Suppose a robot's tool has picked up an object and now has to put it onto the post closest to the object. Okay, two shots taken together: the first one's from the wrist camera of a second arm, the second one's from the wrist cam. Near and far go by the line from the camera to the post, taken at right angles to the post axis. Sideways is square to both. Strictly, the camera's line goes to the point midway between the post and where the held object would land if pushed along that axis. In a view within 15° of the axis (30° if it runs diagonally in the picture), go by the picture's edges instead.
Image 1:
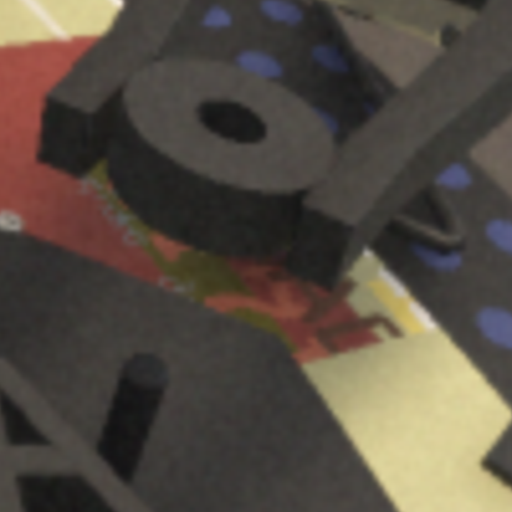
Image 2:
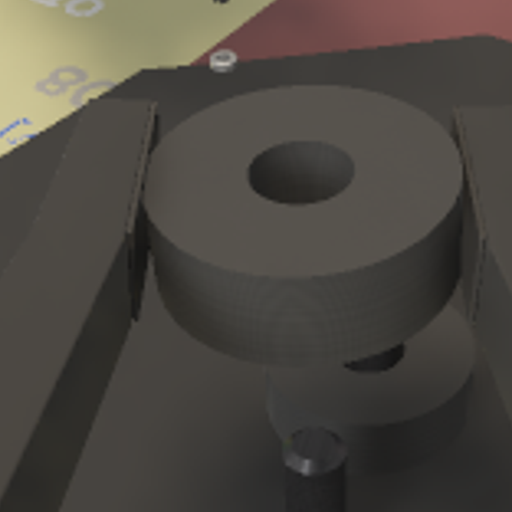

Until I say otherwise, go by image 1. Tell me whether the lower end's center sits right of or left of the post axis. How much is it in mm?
0.6 mm right

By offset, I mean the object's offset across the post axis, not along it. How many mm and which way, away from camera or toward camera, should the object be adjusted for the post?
3.3 mm toward the camera.

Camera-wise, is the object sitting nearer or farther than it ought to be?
farther

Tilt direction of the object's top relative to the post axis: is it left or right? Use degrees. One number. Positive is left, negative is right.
-2
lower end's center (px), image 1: (208,187)
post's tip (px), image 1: (148,364)
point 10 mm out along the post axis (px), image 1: (162,322)
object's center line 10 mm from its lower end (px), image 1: (226,136)
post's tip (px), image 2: (313,444)
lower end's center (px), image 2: (308,261)
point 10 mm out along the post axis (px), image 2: (311,395)
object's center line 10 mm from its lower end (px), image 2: (302,193)
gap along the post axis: 36.5 mm
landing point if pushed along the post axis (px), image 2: (315,462)
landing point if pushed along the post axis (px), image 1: (155,353)
